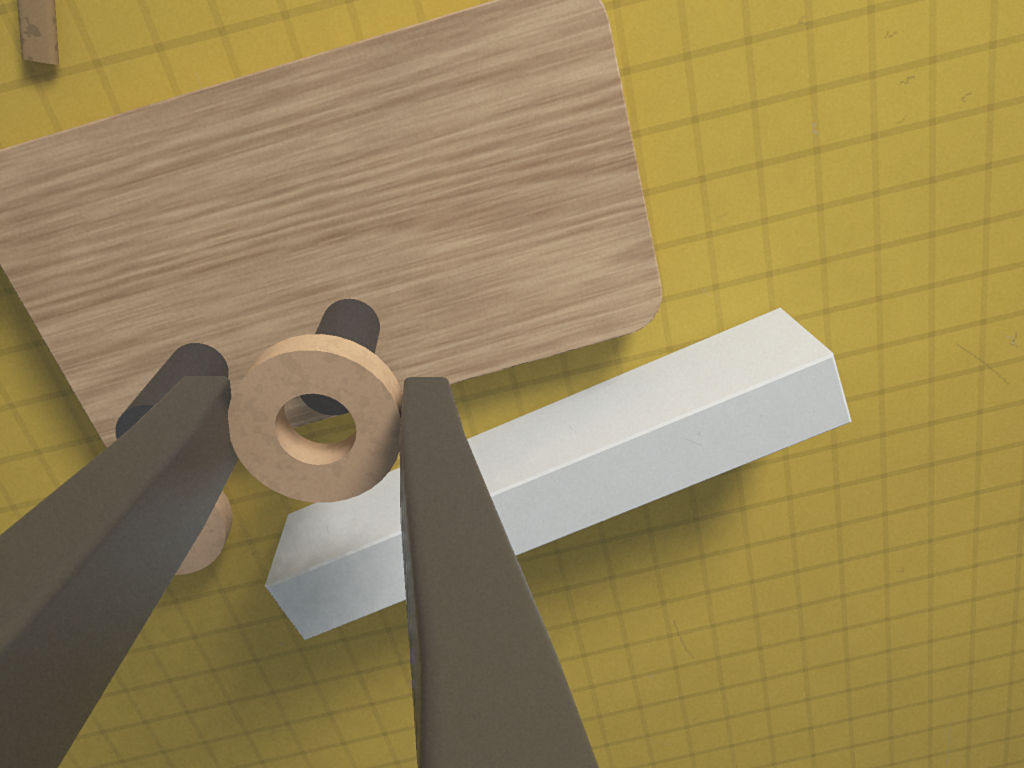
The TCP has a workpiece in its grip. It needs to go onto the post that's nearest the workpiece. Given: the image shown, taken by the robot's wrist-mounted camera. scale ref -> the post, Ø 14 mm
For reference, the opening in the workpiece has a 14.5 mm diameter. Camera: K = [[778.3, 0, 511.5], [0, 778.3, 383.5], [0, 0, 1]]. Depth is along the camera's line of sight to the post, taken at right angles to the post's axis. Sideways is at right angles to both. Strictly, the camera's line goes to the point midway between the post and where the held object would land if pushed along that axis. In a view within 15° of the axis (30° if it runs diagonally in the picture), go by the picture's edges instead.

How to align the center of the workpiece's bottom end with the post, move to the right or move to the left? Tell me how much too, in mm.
0.0 mm

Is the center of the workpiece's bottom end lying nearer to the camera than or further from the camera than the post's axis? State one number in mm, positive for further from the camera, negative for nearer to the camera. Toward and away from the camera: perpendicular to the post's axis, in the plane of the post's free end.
-0.1

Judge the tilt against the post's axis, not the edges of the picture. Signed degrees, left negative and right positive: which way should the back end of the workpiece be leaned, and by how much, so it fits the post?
+2°

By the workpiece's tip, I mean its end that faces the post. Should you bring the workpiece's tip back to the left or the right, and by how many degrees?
The left, 2°

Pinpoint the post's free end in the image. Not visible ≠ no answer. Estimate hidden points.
(331, 384)

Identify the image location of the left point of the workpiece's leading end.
(242, 384)

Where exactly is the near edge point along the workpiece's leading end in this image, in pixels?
(346, 338)

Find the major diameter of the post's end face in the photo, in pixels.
71

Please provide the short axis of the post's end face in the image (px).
62

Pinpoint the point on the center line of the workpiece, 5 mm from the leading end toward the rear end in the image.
(318, 422)

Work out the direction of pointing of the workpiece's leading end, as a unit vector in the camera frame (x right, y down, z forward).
[-0.04, -0.42, 0.91]

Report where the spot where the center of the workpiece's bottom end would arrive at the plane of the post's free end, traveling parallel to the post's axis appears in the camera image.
(331, 384)
